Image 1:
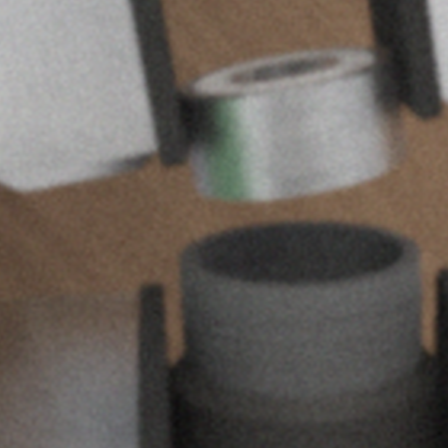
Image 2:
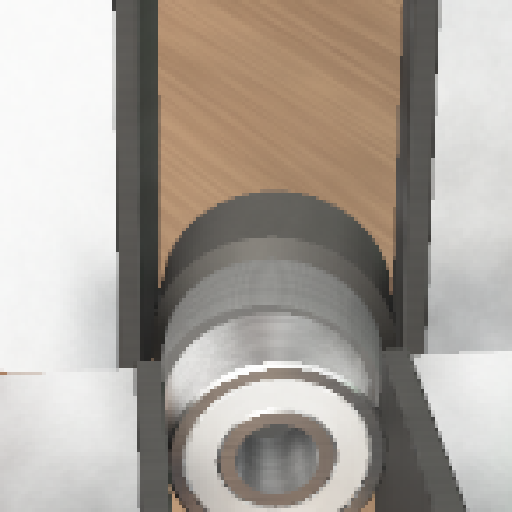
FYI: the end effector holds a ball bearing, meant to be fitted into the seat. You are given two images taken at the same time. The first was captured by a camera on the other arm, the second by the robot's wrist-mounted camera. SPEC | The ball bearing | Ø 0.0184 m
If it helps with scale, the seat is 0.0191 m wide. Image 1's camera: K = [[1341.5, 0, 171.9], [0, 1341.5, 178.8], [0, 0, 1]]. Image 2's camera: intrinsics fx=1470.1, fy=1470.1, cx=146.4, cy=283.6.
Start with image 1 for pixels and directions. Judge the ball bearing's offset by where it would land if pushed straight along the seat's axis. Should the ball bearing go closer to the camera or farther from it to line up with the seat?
Farther

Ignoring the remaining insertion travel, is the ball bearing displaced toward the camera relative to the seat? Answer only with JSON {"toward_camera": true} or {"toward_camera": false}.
{"toward_camera": true}

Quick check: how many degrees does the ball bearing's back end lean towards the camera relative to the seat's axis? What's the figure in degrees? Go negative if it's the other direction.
1

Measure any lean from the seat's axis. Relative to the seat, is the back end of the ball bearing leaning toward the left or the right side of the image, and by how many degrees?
Toward the left side, 7 degrees

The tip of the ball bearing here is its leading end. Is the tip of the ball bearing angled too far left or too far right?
Too far right
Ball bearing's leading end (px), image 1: (300, 167)
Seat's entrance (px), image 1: (298, 251)
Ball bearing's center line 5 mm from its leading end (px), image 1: (290, 110)
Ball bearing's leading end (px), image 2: (267, 404)
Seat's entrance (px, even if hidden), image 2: (268, 406)
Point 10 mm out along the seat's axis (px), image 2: (265, 466)
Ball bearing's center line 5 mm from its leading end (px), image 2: (273, 436)
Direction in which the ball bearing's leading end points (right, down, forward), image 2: [-0.02, -0.46, 0.89]
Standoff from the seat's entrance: 9 mm
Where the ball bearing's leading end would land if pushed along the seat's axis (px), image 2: (270, 352)
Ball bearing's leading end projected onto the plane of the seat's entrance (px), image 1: (303, 271)
